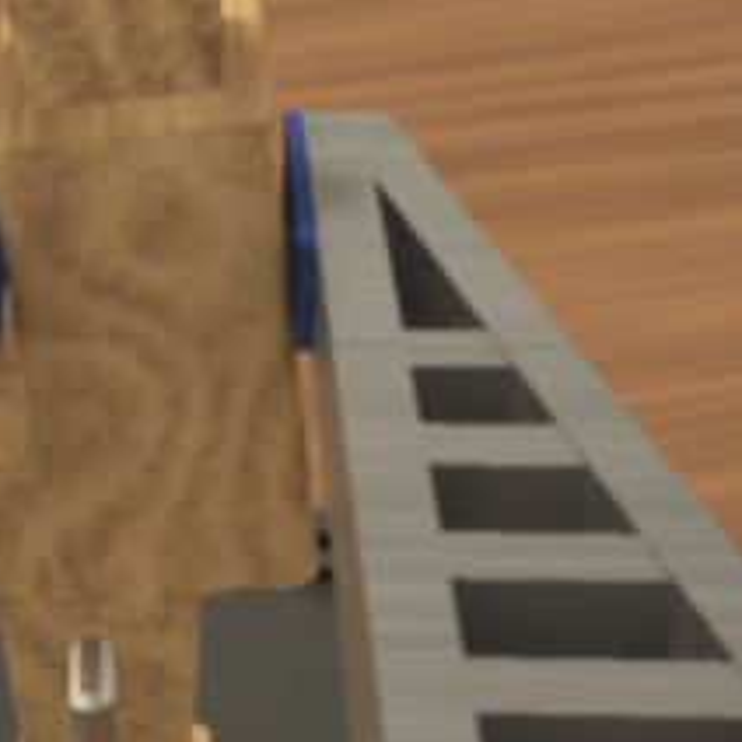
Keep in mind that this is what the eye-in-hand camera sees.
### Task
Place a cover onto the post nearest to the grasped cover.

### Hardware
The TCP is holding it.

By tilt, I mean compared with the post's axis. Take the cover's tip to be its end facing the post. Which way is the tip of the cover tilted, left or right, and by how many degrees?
Right, 4 degrees
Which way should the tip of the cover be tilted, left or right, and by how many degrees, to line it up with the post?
Left, 4 degrees
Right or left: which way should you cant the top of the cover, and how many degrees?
Right, 4 degrees
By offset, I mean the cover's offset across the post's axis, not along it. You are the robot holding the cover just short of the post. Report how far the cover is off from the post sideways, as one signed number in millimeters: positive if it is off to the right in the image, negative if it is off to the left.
+5.2 mm
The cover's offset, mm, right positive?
5.2 mm
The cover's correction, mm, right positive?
-5.2 mm
